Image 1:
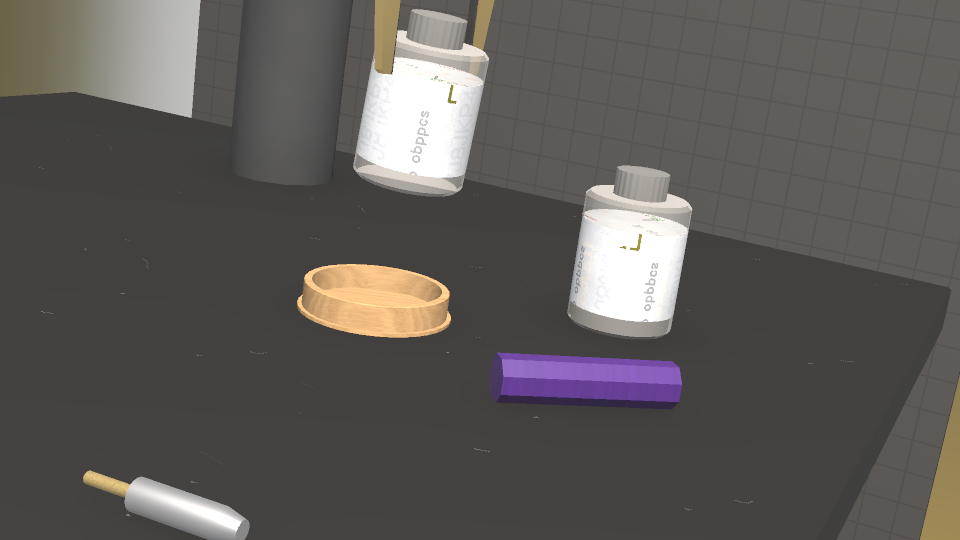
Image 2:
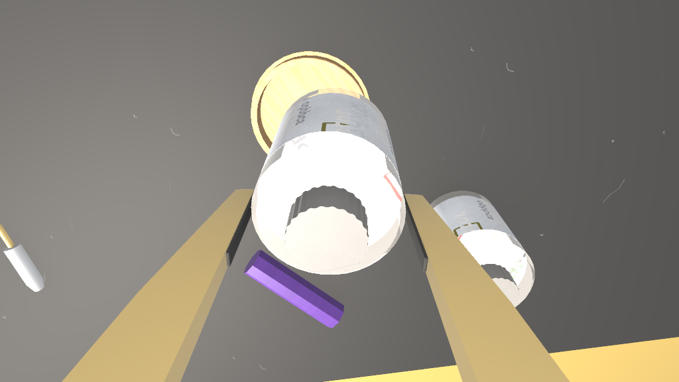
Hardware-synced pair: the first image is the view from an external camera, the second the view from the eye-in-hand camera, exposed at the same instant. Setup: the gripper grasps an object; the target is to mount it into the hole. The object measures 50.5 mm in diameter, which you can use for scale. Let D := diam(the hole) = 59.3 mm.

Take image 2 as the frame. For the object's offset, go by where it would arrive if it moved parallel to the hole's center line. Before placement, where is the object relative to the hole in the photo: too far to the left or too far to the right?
It's too far to the right.
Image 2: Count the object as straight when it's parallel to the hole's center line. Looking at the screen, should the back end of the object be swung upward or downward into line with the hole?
upward
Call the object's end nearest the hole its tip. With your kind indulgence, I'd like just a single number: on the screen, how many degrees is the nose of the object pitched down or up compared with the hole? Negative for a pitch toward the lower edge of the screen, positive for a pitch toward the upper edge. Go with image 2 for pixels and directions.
+5.4°
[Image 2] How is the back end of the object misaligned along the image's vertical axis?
Tilted down
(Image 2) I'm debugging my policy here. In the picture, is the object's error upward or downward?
Upward
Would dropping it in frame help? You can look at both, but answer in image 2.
Yes
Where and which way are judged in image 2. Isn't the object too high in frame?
Yes
